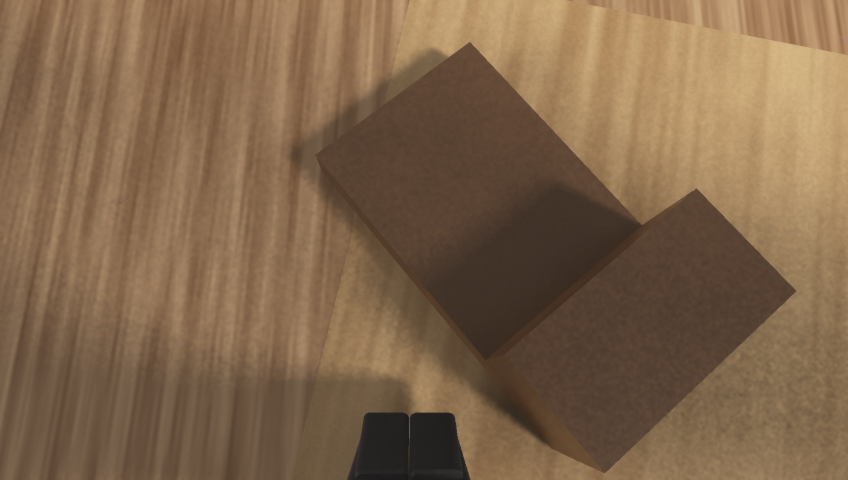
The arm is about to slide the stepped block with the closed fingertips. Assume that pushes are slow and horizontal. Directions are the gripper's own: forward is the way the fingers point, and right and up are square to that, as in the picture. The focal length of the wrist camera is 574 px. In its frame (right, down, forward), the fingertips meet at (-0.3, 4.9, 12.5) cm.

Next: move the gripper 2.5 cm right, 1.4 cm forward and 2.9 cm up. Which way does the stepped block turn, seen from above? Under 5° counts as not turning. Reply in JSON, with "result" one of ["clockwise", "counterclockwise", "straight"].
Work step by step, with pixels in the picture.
The push goes from (409, 463) to (516, 314).
In the picture, it goes mostly up.
The center of mass is at (550, 269). Projected to the push's height, it's at (544, 274).
The push's line passes through the center of mass.
Pushing up, through the center of mass, slides it with almost no turn.
Answer: {"result": "straight"}

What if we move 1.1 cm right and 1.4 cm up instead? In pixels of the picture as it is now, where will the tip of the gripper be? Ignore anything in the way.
(461, 405)
